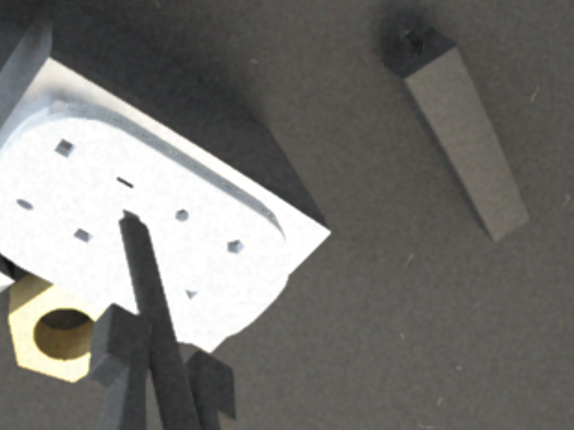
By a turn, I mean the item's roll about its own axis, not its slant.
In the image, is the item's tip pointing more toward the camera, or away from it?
away
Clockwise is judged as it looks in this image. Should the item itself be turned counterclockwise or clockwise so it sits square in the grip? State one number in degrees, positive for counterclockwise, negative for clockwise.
0
